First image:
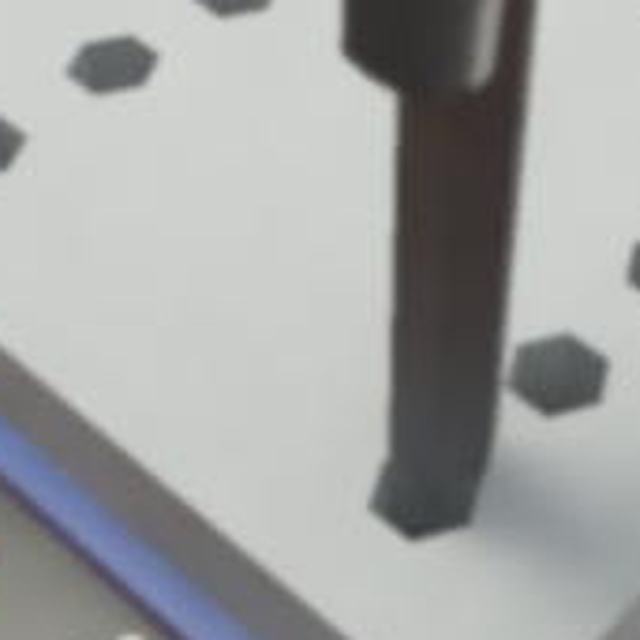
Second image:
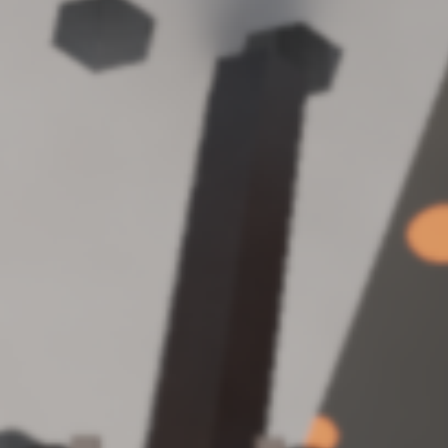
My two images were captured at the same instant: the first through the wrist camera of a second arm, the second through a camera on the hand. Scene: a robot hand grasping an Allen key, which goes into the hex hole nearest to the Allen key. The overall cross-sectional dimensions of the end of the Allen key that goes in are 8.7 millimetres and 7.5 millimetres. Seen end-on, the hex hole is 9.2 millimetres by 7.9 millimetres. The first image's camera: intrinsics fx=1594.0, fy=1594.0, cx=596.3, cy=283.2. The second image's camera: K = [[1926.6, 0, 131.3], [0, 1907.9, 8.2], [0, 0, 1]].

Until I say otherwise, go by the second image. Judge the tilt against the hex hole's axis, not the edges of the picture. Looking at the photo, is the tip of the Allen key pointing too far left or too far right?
It's pointing too far right.
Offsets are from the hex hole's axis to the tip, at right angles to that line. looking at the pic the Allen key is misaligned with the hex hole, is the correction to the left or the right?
to the right
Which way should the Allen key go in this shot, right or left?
It should go right.
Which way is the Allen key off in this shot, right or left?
It's off to the left.
